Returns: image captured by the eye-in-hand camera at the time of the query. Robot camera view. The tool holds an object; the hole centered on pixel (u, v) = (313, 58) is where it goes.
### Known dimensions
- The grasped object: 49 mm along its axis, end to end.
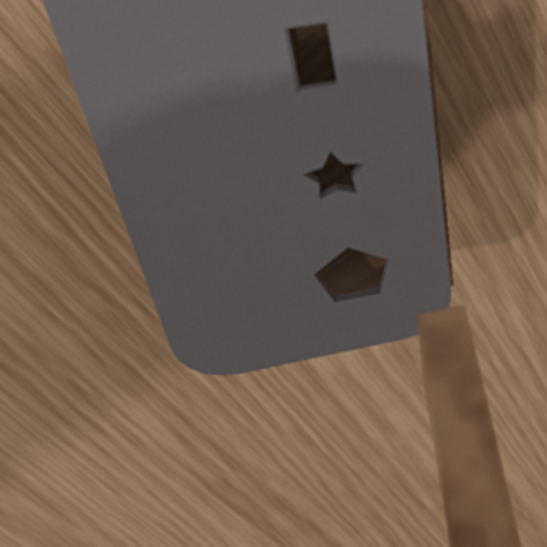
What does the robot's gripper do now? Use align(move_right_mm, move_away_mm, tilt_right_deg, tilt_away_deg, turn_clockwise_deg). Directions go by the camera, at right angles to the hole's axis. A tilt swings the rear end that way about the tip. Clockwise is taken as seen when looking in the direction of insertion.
align(-13.2, -16.3, 0, -1, -1)
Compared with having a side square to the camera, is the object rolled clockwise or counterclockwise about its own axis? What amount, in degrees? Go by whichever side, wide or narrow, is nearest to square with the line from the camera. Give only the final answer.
Clockwise, 4.5 degrees
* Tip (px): (442, 336)
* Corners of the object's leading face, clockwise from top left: (422, 312), (458, 305), (460, 358), (427, 364)
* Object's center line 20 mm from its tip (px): (473, 498)
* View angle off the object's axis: 52.5 degrees
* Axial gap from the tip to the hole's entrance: 43.6 mm
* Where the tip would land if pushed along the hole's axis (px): (402, 128)
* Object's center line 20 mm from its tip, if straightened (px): (473, 496)
